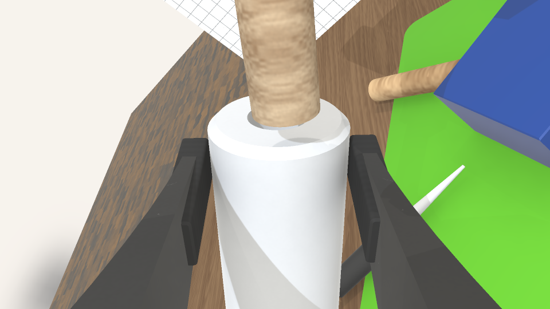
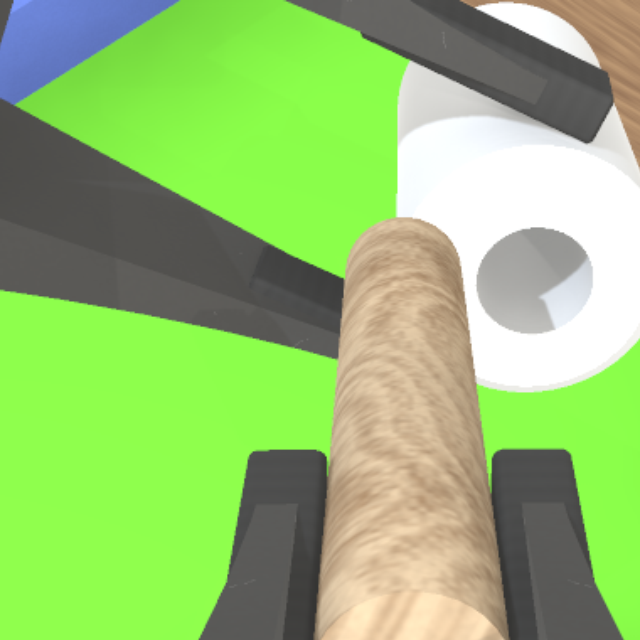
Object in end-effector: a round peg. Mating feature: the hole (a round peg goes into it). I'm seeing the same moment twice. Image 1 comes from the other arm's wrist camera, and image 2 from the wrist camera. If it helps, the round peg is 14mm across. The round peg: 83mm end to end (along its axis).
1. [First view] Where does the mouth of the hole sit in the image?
(277, 116)
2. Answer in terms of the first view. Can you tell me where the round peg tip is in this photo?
(285, 110)
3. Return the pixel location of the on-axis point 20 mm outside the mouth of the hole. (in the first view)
(276, 35)
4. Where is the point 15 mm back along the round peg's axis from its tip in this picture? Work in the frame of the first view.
(278, 38)
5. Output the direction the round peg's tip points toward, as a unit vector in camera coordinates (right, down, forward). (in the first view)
[0.11, 0.84, 0.53]
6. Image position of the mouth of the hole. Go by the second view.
(534, 281)
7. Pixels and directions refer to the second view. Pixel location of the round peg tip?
(403, 272)
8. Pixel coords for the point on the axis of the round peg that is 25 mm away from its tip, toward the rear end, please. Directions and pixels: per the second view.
(405, 353)
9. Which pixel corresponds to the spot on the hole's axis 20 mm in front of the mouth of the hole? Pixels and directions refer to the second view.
(548, 355)
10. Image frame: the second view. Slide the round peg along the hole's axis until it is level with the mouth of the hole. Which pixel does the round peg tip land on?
(403, 240)
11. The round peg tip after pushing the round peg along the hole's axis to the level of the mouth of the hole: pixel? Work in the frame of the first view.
(286, 151)
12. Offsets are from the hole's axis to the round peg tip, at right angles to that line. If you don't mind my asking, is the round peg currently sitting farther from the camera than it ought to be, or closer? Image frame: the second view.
closer
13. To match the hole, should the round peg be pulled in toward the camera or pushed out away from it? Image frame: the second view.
Pushed out
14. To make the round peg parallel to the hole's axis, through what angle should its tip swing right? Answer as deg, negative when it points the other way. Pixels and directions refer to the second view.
1
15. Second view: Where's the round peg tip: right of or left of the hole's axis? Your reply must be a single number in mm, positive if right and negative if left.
-16.2
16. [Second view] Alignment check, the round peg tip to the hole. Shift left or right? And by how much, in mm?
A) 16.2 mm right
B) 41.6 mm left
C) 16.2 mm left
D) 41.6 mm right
A
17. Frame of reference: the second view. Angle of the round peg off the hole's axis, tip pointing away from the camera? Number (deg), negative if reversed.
5
